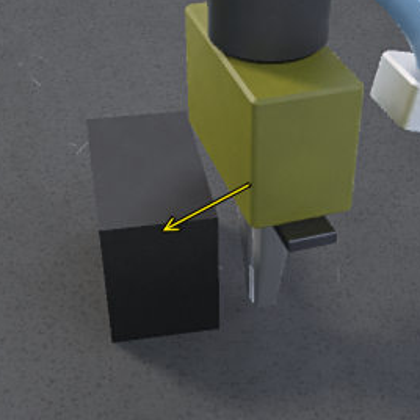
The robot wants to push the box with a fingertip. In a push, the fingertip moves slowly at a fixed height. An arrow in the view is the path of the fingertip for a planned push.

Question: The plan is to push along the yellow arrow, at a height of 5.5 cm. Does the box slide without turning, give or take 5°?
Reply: No
